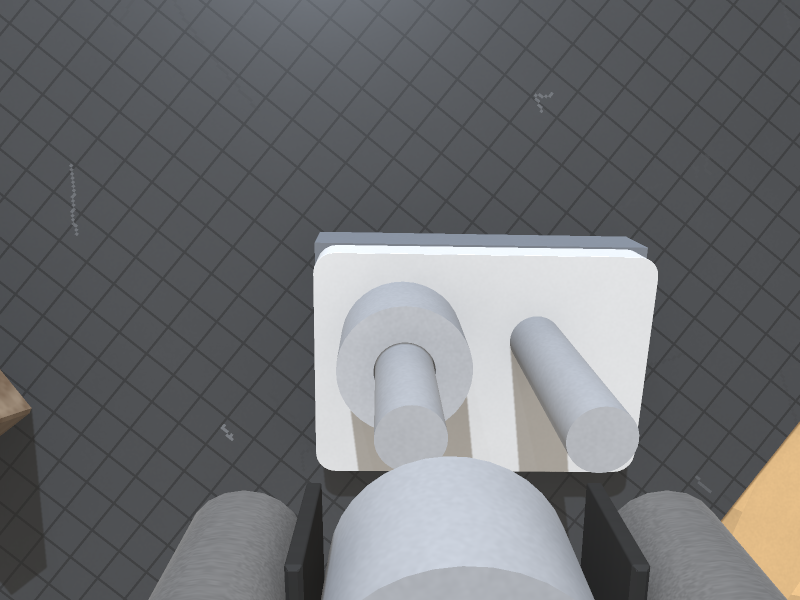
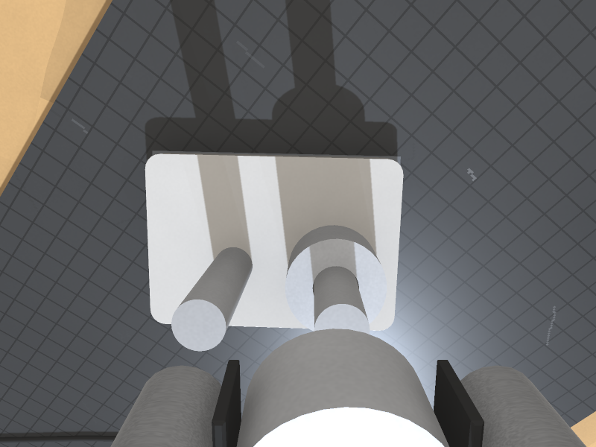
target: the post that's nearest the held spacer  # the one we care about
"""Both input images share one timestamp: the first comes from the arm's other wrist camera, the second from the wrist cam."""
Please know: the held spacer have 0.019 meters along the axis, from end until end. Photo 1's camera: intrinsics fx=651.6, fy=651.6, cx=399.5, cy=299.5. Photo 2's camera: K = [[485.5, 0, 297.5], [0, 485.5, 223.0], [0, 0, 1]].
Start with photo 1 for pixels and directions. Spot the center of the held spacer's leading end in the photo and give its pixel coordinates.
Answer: (448, 564)
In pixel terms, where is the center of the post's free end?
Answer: (411, 439)
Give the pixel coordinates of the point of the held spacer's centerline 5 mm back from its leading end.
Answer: (452, 594)
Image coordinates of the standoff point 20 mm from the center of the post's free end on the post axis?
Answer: (418, 514)
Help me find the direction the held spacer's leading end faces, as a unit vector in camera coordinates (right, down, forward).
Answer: [0.00, -0.23, 0.97]
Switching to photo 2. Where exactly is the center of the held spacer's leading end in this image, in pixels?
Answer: (334, 410)
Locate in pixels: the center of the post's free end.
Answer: (342, 330)
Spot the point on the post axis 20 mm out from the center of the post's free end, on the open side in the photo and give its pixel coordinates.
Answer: (349, 377)
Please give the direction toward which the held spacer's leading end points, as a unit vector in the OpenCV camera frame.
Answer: [0.00, -0.23, 0.97]
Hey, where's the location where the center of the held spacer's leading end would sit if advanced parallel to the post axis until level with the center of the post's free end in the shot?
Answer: (328, 330)
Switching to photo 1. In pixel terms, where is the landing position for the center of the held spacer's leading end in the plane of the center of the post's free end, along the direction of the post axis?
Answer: (429, 438)
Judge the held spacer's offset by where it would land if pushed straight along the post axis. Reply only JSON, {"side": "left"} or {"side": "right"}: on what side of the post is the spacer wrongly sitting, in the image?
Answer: {"side": "right"}
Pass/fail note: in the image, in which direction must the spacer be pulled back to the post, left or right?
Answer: Left
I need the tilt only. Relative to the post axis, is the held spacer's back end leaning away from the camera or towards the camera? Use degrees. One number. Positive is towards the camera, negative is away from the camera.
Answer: 3
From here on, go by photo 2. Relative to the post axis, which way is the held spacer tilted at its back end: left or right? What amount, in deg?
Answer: 1° right
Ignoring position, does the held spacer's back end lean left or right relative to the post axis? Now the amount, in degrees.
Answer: 1° right
